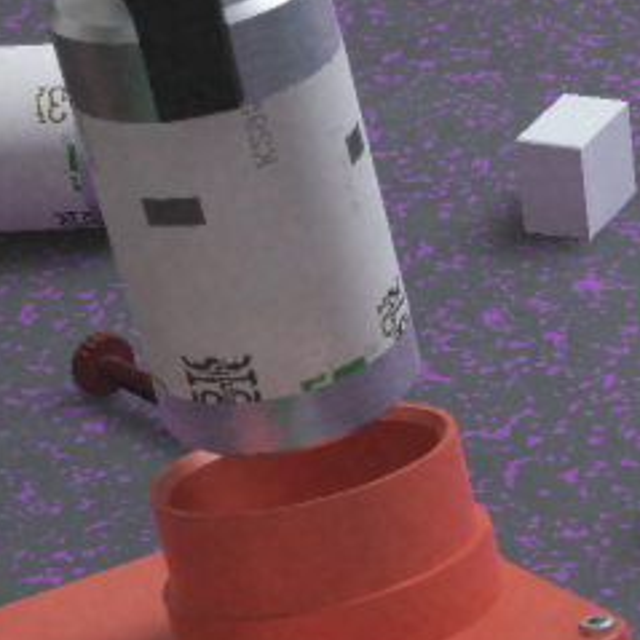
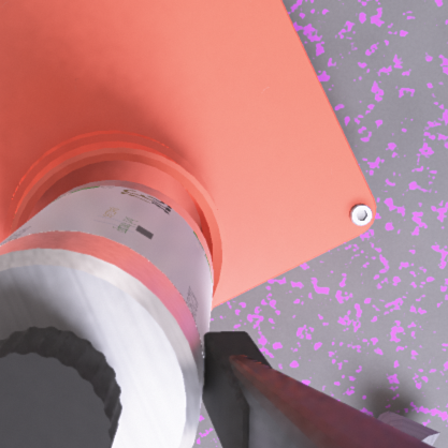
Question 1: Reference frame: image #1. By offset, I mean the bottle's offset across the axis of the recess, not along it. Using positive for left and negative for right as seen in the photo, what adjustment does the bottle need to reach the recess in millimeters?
+1 mm

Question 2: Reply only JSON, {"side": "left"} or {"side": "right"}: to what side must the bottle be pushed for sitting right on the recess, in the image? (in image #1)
{"side": "left"}

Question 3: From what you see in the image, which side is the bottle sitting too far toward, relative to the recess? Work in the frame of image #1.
The right

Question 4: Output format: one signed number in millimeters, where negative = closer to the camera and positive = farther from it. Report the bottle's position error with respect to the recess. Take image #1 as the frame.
-1

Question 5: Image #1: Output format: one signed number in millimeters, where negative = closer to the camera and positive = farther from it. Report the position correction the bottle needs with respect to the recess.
1

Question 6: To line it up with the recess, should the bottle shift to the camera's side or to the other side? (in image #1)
the other side

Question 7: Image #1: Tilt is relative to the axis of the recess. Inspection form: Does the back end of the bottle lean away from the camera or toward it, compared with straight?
The back end leans 11° toward the camera.

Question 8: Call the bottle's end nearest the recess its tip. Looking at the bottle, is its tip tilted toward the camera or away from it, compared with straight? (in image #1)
away

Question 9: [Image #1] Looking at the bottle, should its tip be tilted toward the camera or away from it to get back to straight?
toward
